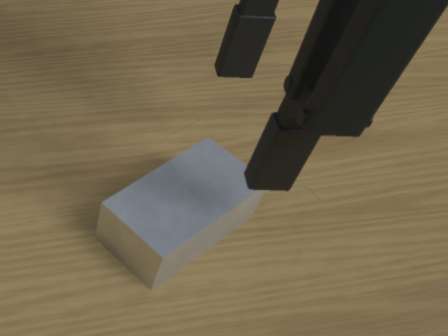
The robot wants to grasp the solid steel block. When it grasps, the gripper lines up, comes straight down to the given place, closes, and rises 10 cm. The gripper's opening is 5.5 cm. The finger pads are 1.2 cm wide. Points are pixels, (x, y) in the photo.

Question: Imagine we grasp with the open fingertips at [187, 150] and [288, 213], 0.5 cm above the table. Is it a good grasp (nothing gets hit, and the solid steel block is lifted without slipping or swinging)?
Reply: No
